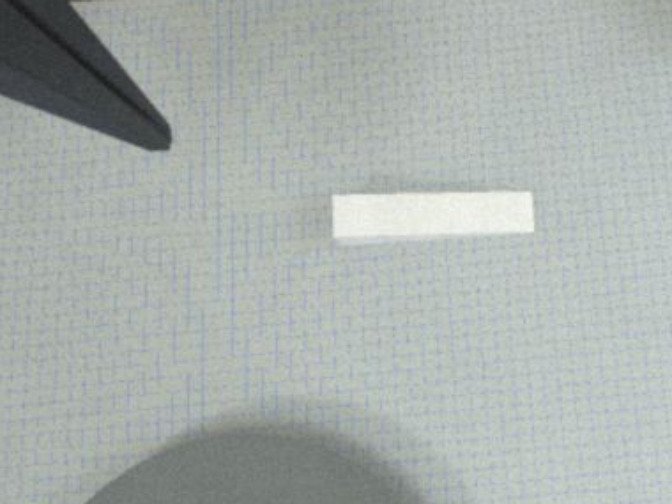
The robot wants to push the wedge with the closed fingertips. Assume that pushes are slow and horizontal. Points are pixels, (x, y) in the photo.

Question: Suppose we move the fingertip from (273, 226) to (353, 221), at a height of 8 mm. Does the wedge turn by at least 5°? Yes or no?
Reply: No
